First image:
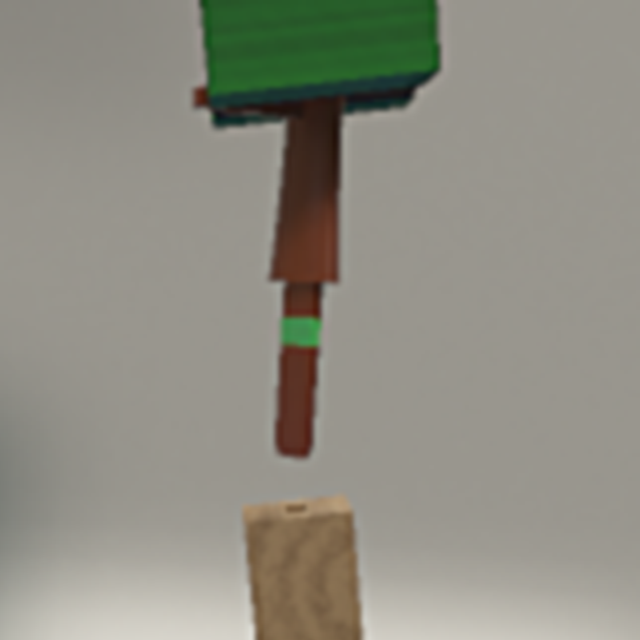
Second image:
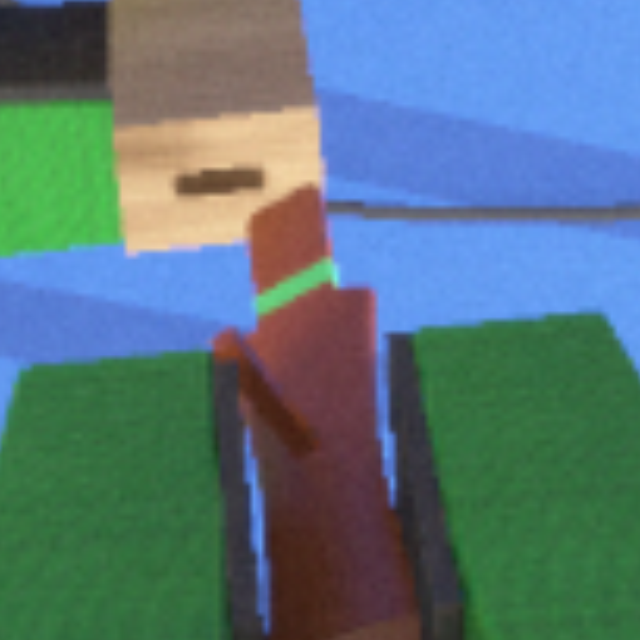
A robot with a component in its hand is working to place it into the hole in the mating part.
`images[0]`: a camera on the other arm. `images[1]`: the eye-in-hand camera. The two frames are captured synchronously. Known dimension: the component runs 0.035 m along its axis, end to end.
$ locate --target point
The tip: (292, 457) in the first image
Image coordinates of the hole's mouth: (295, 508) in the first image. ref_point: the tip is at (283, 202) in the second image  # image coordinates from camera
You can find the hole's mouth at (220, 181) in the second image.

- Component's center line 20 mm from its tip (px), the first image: (313, 131)
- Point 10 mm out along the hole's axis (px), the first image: (281, 349)
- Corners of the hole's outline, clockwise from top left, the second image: (172, 173), (266, 164), (268, 189), (174, 199)
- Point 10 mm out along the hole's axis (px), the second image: (227, 266)
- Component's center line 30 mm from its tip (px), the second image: (336, 589)
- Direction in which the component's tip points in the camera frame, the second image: [-0.03, -0.65, 0.76]
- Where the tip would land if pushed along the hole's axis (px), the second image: (280, 178)
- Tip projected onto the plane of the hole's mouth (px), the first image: (296, 503)
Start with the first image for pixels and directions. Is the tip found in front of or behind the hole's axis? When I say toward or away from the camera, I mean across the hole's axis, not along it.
Behind
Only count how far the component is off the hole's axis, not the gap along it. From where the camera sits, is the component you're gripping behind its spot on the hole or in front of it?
Behind
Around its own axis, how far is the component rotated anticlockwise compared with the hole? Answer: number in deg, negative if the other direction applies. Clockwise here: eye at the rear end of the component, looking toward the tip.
27
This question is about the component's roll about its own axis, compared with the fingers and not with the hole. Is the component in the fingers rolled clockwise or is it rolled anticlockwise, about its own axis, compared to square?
Anticlockwise
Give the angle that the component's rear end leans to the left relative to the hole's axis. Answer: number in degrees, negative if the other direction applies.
-9
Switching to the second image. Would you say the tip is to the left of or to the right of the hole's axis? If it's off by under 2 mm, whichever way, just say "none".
Right
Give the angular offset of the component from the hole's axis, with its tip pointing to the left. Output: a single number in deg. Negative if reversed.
1
